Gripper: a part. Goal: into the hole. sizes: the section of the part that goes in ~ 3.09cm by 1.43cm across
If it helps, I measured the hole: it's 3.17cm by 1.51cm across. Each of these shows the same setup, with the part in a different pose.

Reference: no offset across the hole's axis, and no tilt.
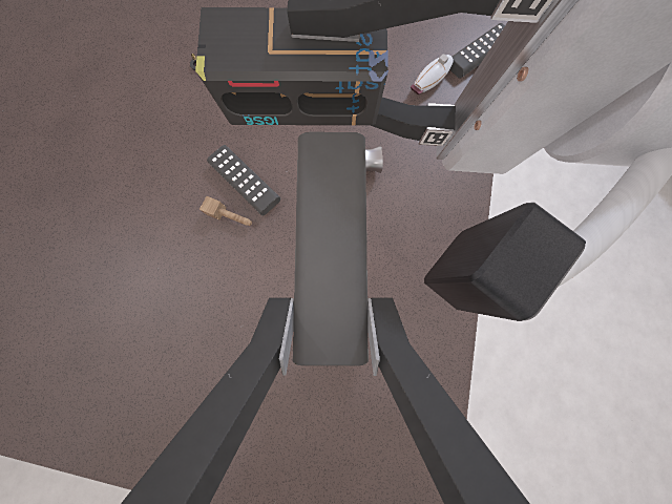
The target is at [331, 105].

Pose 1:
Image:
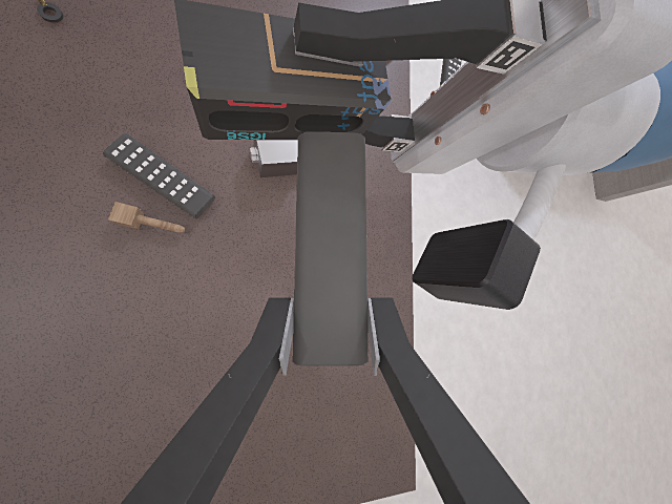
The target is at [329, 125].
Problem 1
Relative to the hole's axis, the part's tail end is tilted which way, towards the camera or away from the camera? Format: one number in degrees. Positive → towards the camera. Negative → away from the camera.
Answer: 7
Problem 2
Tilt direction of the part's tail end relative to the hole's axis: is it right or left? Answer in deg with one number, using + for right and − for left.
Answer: -8
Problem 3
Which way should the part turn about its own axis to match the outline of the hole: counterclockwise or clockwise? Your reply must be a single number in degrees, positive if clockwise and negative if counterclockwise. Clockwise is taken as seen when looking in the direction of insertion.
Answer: 18
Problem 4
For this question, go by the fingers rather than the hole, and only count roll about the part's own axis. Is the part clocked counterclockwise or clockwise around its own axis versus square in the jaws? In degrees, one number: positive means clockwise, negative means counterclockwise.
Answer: 1

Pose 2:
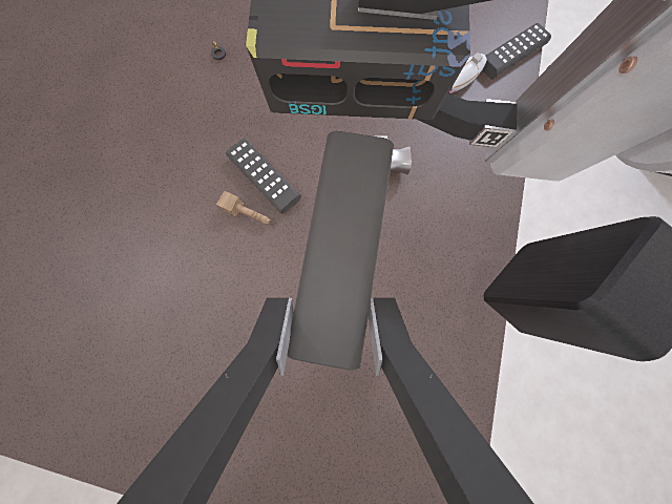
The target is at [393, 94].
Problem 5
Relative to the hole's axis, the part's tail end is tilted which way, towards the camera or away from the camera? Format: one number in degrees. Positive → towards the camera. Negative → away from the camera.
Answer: 1
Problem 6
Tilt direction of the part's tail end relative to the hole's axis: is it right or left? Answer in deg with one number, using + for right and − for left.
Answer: -7
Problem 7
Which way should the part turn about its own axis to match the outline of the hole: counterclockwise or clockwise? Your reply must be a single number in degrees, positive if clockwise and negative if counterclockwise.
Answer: 1
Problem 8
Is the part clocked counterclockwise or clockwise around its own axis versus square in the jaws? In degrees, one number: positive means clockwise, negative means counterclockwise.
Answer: -1

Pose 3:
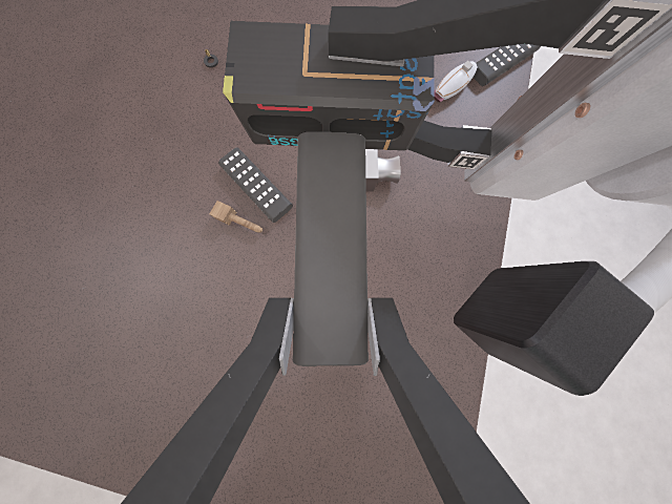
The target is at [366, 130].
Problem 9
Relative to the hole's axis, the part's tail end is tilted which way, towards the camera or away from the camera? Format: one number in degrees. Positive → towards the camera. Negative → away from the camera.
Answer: 1
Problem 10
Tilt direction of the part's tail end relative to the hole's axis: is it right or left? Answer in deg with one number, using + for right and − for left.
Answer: 3
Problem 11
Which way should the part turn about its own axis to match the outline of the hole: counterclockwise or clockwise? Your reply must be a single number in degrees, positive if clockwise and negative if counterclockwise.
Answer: -3
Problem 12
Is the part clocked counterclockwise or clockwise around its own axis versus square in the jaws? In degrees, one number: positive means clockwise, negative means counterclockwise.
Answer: 3

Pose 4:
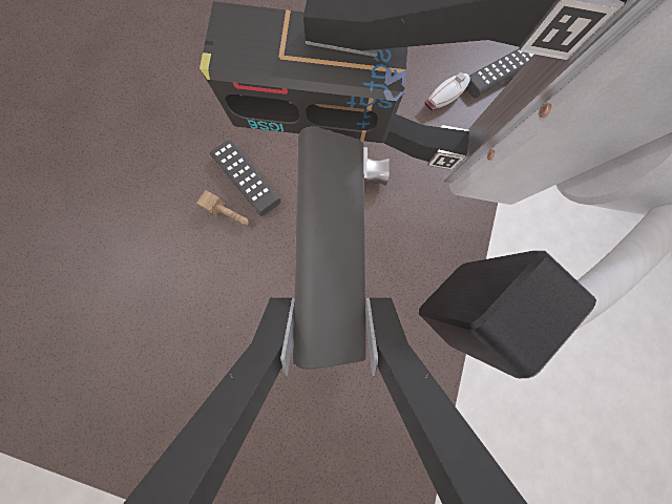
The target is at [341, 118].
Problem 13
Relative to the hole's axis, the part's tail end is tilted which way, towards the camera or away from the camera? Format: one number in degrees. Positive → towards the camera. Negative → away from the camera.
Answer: 0
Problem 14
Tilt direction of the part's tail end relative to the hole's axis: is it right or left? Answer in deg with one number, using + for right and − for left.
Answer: 6
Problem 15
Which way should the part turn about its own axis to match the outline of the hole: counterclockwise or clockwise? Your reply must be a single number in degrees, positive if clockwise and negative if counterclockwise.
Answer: -25
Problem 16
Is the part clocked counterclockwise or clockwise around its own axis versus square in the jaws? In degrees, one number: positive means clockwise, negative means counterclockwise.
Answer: 27

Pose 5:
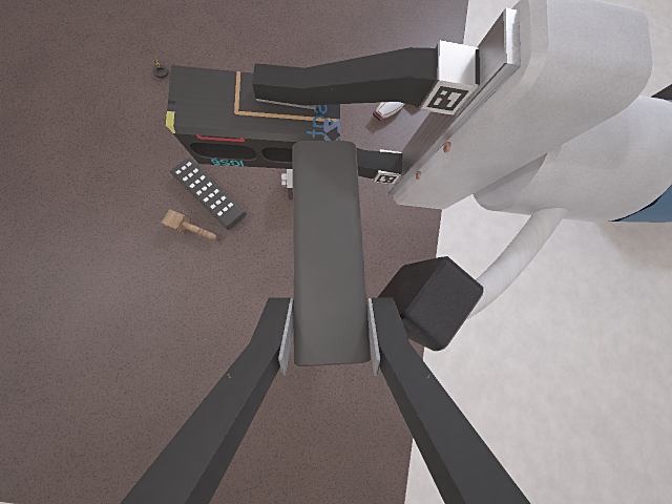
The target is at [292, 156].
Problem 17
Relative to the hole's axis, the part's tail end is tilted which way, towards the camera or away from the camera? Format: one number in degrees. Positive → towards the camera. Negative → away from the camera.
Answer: 6
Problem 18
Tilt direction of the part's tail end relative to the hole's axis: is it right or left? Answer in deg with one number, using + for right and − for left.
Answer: 2
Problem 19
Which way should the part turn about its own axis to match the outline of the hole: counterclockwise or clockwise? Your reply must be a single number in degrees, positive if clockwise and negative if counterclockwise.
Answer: 3
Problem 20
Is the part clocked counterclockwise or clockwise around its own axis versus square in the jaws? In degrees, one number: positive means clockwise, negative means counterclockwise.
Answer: 4

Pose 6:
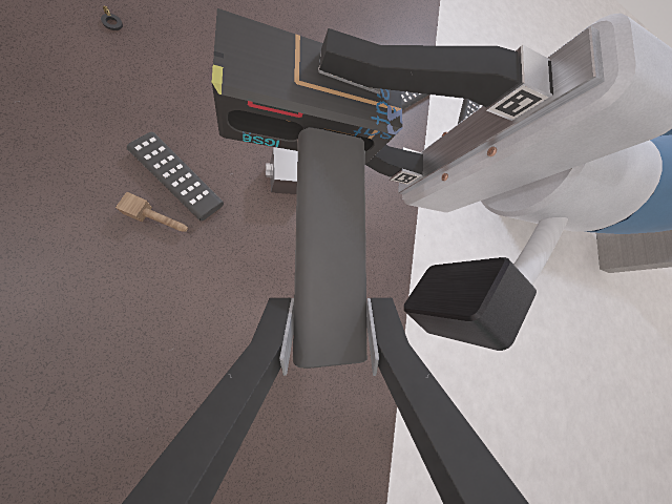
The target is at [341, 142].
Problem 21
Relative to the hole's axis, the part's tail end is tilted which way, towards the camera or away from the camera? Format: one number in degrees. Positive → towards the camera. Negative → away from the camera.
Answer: 0
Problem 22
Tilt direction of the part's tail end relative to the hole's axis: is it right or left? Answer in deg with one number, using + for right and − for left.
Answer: 0
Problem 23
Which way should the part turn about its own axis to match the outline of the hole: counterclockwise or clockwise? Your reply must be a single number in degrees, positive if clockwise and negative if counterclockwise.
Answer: 0
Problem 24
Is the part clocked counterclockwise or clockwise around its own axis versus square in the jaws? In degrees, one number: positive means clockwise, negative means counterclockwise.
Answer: 20

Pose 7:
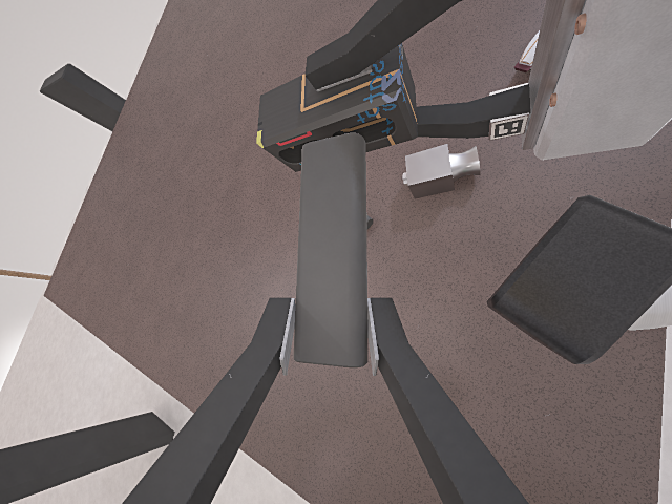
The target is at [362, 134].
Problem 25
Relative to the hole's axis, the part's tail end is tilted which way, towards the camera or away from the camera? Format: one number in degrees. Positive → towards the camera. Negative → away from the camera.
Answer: 0
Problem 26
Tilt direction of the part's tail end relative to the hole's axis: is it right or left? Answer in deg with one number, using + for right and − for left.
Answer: 0
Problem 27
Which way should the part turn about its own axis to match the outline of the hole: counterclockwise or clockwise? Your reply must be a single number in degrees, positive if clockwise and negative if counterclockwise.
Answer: -7
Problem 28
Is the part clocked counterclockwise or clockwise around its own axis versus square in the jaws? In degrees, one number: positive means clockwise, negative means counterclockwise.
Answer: -21
